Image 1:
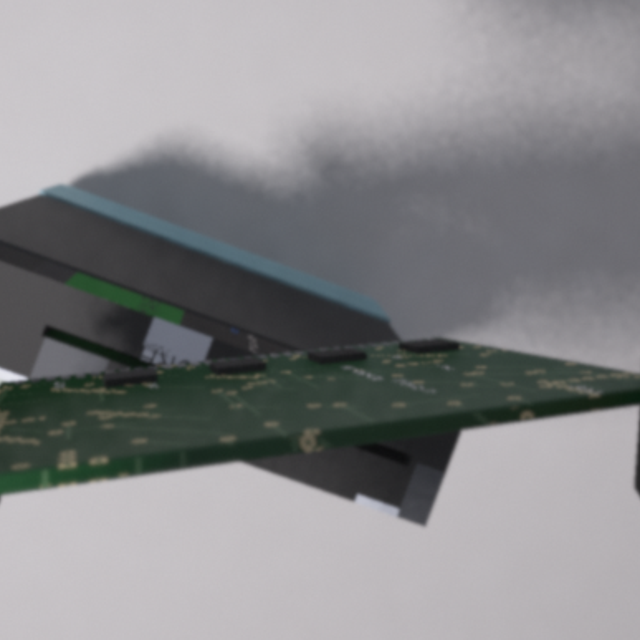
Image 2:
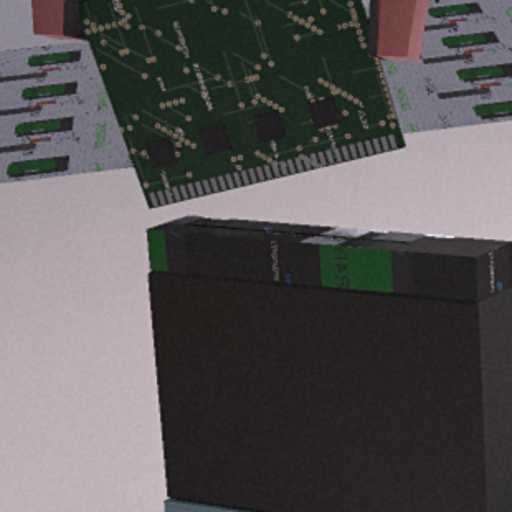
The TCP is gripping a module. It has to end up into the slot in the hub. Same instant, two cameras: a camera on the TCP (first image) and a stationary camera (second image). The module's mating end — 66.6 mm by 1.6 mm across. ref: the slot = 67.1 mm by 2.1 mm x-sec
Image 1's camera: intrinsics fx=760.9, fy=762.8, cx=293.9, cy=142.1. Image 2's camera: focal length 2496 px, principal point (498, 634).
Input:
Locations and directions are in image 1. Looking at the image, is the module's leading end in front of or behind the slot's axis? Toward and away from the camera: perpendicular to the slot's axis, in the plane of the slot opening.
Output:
in front

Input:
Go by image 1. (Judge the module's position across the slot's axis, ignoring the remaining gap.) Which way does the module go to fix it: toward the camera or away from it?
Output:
Away from the camera, 11 mm.

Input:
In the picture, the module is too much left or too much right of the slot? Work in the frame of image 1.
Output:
Too much right

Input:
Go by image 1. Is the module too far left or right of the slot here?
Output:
right

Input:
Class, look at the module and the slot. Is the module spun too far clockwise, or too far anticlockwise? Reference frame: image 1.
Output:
anticlockwise

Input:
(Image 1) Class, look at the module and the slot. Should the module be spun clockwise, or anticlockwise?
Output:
clockwise

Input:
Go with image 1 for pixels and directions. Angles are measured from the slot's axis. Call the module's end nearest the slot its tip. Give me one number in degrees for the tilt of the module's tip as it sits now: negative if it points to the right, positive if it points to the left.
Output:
+12°

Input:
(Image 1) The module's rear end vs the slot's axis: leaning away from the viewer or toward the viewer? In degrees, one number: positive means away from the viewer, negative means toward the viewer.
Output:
-11

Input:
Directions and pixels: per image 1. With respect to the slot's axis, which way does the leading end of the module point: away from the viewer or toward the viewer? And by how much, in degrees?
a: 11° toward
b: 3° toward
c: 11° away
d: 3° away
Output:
c
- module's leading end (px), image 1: (237, 363)
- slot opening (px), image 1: (230, 396)
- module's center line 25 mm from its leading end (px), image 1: (279, 386)
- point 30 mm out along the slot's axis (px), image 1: (226, 476)
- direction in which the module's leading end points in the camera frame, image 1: [-0.27, 0.16, 0.95]
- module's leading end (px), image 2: (276, 177)
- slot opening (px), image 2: (295, 233)
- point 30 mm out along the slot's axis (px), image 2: (287, 113)
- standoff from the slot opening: 16 mm
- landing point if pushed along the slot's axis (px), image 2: (281, 242)
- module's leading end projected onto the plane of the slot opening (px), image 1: (238, 334)
